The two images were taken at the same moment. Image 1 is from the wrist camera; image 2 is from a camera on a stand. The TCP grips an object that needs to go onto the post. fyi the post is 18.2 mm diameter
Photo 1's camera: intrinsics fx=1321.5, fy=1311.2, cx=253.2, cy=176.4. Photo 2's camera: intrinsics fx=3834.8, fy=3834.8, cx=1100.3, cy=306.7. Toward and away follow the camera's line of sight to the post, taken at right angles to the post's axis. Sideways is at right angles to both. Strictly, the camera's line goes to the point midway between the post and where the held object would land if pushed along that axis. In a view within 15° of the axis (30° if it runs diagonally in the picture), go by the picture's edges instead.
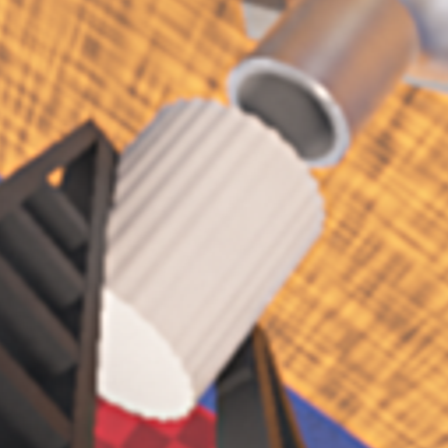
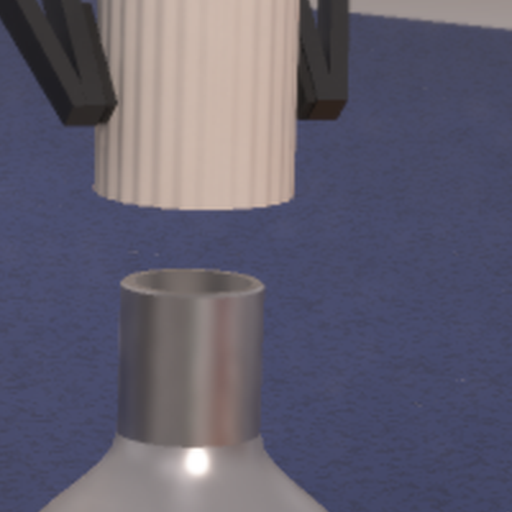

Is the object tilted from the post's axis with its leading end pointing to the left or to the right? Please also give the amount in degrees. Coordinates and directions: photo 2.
0 degrees

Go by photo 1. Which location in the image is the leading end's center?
(236, 175)

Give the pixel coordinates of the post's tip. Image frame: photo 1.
(285, 117)

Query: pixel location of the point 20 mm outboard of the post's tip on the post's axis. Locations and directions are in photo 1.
(200, 221)

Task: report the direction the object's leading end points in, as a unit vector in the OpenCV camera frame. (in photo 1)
[0.52, -0.66, 0.54]

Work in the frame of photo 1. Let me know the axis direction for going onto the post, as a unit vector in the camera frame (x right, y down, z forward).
[0.52, -0.66, 0.54]

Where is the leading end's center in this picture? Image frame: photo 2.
(194, 192)

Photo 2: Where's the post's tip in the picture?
(192, 281)

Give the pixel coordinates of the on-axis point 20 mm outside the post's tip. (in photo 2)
(196, 128)

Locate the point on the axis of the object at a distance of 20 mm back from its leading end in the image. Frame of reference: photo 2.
(198, 38)

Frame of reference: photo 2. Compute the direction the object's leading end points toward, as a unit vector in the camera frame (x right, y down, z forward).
[-0.07, 0.98, 0.19]

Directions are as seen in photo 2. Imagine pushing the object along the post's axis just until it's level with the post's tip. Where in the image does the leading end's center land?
(192, 281)

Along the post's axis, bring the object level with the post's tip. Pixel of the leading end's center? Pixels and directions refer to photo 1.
(285, 116)
